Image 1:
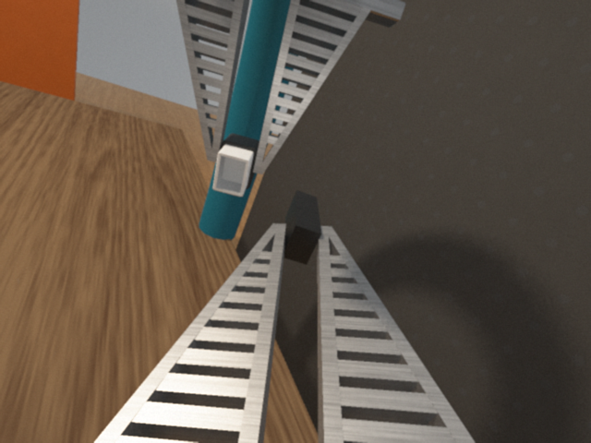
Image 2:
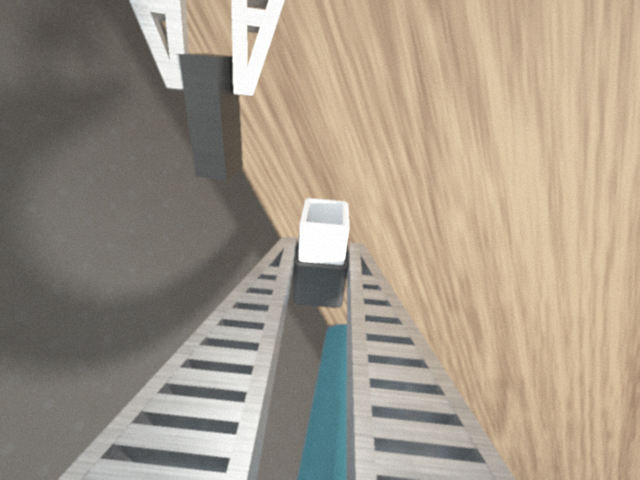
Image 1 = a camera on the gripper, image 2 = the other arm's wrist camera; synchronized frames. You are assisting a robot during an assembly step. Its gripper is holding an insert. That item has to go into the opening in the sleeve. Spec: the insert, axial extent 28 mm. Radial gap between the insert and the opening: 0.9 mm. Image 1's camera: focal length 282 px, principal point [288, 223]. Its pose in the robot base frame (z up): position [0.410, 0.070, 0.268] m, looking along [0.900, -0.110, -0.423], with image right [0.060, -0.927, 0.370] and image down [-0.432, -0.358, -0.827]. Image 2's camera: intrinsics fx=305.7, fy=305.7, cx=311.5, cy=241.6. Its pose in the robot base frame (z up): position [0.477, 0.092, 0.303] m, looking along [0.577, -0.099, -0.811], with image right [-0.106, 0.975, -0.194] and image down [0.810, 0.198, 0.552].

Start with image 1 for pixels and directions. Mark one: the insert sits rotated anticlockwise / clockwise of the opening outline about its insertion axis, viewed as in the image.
clockwise
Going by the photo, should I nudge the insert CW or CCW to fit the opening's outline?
Nudge it 5° CCW.
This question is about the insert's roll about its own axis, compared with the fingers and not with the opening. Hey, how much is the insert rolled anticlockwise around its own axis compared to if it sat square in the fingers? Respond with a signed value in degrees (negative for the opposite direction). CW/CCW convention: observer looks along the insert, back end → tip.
-19
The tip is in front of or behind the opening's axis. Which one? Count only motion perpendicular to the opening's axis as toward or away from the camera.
Behind
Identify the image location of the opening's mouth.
[230, 175]
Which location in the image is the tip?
[300, 207]
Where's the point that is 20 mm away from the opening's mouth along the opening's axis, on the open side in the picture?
[219, 195]
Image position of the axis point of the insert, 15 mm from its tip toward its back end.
[301, 225]
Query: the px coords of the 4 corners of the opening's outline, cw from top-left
[220, 155], [246, 162], [239, 194], [215, 188]
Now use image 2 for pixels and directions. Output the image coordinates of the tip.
[220, 170]
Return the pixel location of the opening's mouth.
[325, 211]
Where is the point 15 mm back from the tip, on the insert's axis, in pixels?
[215, 113]
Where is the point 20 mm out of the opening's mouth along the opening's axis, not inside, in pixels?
[332, 140]
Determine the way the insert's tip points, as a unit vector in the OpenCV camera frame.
[-0.07, 0.84, 0.54]
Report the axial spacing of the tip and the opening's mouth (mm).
8.8
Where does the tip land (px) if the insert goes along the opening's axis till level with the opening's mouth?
[223, 199]
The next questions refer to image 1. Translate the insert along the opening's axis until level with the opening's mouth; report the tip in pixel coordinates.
[300, 198]
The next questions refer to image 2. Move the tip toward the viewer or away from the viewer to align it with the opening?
Toward
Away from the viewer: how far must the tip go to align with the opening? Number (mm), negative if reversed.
-7.6
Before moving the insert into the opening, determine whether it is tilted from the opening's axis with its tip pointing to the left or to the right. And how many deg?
1° left
